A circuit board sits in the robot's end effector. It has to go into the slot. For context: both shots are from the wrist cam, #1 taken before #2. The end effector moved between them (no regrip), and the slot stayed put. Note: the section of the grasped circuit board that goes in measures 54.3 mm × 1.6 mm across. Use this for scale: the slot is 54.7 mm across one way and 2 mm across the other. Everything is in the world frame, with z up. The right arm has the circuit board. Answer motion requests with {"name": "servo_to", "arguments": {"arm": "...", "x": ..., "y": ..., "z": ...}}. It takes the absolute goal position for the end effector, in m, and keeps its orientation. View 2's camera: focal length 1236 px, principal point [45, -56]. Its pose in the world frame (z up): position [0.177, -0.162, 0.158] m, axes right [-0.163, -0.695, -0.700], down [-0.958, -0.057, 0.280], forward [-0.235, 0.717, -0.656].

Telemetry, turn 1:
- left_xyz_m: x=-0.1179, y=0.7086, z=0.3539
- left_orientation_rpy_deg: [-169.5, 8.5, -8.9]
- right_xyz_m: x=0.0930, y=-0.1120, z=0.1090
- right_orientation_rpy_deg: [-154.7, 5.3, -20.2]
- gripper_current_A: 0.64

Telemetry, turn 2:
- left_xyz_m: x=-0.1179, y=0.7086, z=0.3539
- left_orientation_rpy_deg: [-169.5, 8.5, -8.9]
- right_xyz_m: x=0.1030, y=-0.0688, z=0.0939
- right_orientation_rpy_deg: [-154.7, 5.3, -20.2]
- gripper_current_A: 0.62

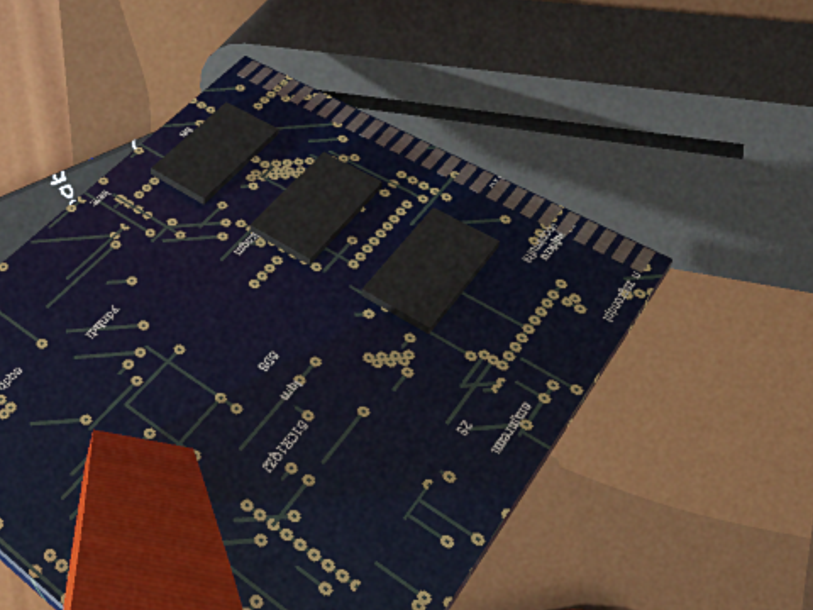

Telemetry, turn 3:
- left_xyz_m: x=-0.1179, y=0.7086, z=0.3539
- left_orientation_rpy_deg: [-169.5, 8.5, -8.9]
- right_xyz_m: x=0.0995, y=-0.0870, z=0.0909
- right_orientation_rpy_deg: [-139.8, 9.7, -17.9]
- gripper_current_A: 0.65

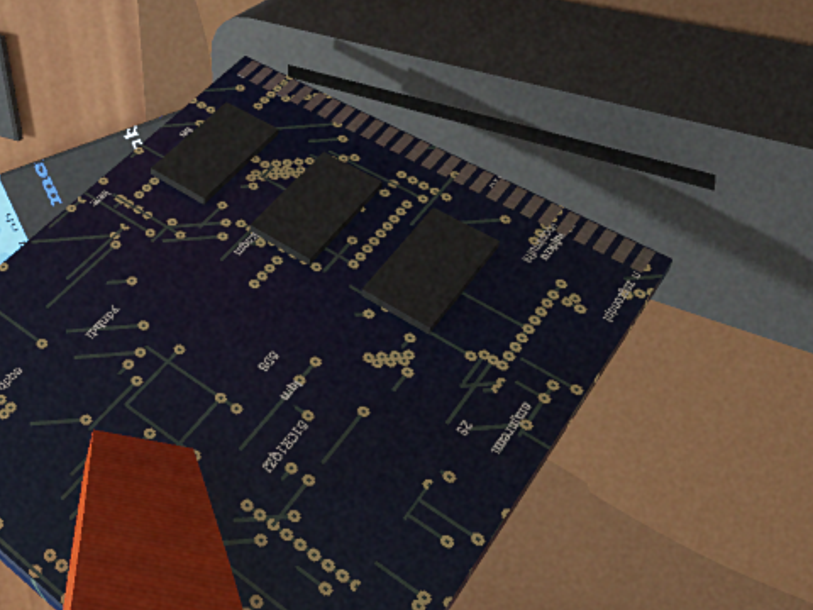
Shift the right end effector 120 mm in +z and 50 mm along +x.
{"name": "servo_to", "arguments": {"arm": "right", "x": 0.1495, "y": -0.0870, "z": 0.2109}}
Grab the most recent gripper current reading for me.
0.65 A
